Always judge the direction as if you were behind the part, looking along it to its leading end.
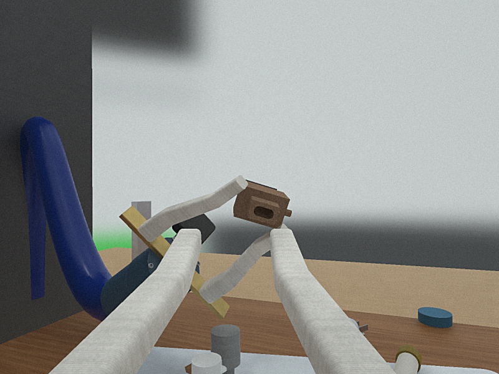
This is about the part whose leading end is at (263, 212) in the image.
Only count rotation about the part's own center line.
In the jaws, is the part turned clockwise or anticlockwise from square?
Clockwise
